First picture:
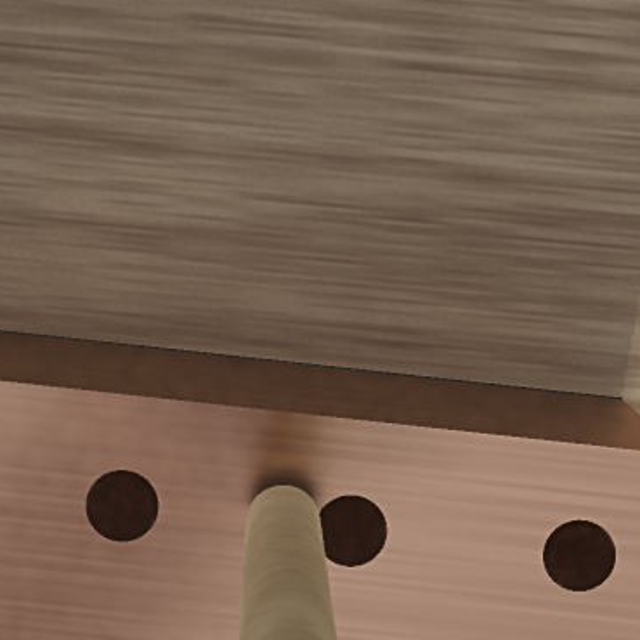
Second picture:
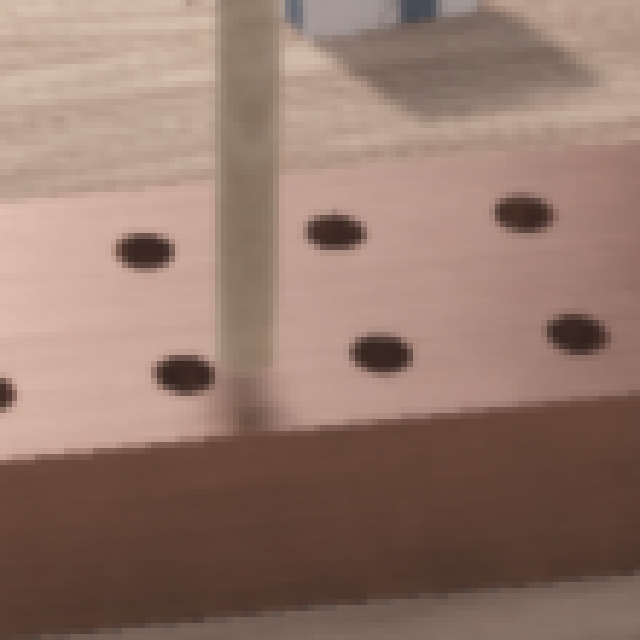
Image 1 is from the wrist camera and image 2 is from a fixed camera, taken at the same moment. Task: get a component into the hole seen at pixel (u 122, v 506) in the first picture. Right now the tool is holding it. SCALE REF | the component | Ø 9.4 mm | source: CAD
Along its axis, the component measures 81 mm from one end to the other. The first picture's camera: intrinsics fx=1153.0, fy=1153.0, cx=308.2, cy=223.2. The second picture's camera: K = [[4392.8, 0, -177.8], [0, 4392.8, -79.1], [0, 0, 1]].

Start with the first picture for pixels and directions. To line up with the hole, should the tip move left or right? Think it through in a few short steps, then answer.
Tip at (283, 521), hole at (122, 506)
Gap along the axis ≈ 4.2 mm
Pushed straight in, it lands at (284, 511)
Its miss has a component of 155.9 px right
Scale that way ≈ 7.61 px/mm
Offset = 155.9 / 7.61 = 20.5 mm
So: left
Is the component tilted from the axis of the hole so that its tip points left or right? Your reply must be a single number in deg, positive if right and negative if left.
-2
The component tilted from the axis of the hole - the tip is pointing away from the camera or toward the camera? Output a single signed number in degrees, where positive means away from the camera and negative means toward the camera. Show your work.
If it were straight, the component would be seen about 18° from end-on
It's seen about 17° from end-on
Its back end leans 18 - 17 = 1° toward the camera, so its tip points away from the camera
So: 1
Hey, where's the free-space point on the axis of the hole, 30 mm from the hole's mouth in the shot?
(74, 591)
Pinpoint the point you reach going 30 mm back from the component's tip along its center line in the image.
(286, 609)
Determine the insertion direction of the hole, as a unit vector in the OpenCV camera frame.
[0.01, -0.06, 1.00]
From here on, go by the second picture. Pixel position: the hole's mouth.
(381, 354)
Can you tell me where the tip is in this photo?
(246, 353)
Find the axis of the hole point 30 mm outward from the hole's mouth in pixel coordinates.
(392, 194)
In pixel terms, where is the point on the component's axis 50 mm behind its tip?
(248, 86)
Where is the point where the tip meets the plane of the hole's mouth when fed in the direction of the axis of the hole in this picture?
(245, 374)
